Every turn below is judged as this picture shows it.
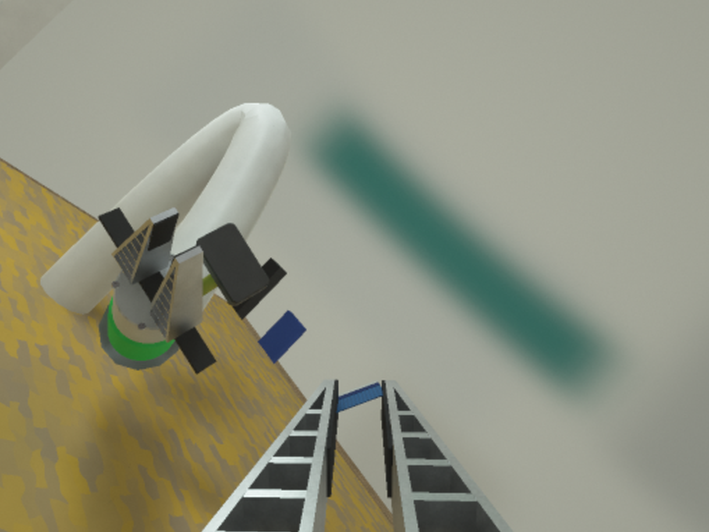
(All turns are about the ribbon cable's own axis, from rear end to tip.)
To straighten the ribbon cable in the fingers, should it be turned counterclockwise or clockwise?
clockwise
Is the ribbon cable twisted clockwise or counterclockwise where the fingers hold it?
counterclockwise
